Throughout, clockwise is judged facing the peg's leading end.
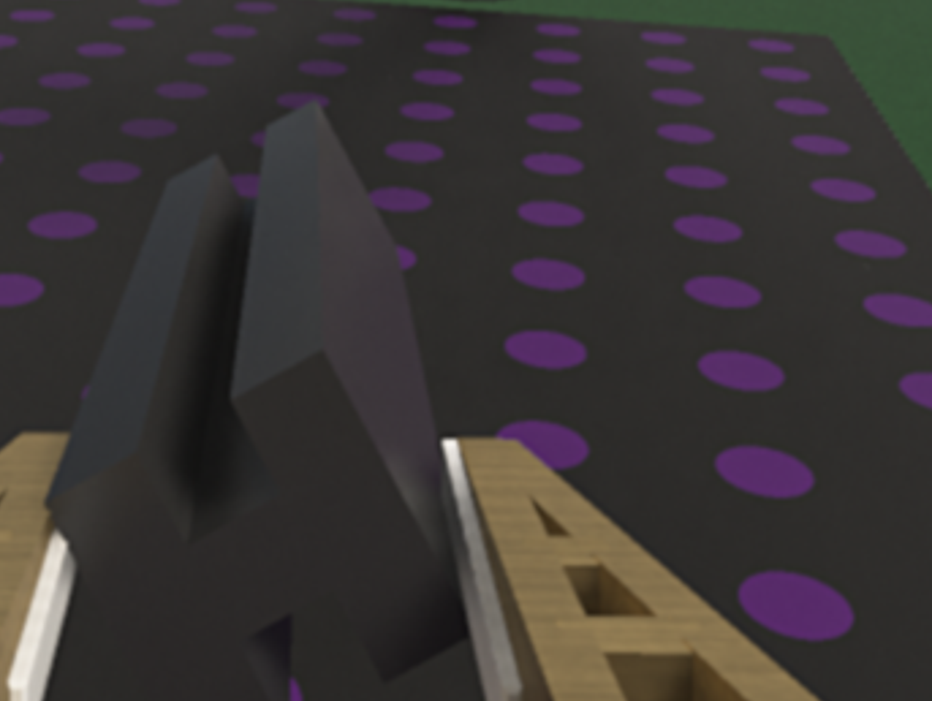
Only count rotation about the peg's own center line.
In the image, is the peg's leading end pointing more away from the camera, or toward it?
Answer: away

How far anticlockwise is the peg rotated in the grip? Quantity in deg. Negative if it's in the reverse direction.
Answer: -29.8
